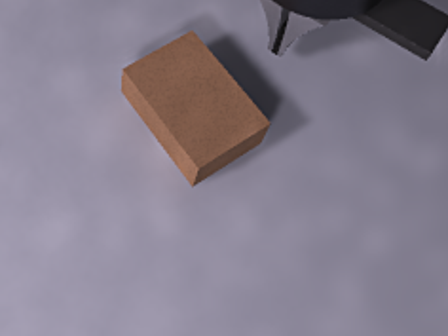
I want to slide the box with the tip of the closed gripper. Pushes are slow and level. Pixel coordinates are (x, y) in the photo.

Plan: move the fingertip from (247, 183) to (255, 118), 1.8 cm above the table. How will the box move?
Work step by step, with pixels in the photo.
In the photo, it goes mostly up.
The center of mass is at (192, 106). Projected to the push's height, it's at (194, 100).
The push's line passes right of the center of mass.
Pushing up, right of the center of mass, turns it counterclockwise.
Answer: It slides, and turns counterclockwise by about 25° (seen from above).
